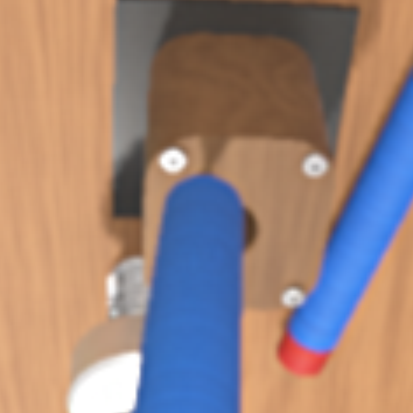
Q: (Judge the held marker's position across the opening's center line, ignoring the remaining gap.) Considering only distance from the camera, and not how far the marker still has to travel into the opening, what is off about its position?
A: It is too close to the camera

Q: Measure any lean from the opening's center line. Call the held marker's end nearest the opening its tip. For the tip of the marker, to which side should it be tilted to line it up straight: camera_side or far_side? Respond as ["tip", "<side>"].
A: ["tip", "camera_side"]

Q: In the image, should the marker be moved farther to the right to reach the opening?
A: Yes

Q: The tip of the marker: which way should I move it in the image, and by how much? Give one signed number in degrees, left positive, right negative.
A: 3°

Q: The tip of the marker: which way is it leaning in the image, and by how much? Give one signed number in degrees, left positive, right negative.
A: -3°

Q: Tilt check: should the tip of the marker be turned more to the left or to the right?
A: left
